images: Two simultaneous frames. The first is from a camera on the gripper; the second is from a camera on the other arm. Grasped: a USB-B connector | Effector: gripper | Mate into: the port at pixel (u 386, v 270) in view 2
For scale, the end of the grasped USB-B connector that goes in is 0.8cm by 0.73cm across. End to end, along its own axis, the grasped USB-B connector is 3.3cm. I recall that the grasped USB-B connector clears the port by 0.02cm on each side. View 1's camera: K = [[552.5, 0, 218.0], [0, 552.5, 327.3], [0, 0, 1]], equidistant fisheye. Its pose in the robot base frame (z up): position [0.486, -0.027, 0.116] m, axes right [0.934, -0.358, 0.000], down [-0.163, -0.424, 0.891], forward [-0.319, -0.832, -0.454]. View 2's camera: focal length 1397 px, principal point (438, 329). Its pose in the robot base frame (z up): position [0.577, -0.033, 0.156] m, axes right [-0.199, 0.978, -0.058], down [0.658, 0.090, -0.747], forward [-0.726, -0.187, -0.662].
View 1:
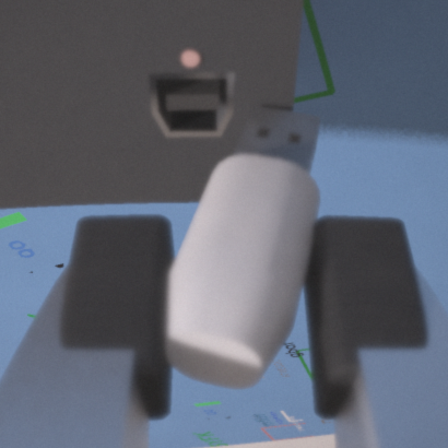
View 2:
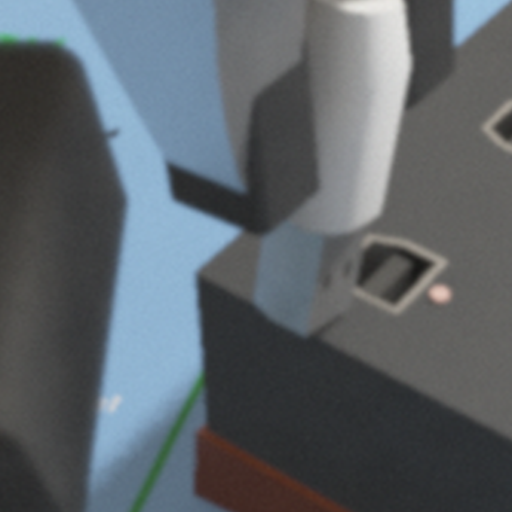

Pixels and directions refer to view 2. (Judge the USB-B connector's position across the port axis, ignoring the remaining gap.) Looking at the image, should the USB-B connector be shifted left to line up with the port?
No
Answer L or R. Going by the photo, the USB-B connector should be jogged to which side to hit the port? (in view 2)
R
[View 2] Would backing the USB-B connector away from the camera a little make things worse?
No
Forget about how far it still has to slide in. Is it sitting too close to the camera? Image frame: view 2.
Yes
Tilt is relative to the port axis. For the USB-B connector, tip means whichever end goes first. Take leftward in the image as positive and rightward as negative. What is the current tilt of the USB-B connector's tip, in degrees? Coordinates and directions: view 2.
8°
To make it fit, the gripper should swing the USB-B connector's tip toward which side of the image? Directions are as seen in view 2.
Right
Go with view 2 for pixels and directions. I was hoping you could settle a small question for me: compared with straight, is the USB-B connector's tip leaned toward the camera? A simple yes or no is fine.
Yes
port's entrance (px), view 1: (192, 105)
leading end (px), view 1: (285, 134)
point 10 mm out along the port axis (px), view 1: (189, 153)
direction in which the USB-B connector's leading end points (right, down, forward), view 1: [0.26, -0.79, 0.55]
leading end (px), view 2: (298, 308)
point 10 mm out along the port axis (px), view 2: (391, 198)
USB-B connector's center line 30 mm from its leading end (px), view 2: (347, 29)
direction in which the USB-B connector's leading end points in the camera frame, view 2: [-0.20, 0.82, 0.53]
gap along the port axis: 1.5 mm
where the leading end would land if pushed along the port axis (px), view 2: (298, 319)
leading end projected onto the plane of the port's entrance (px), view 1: (284, 127)
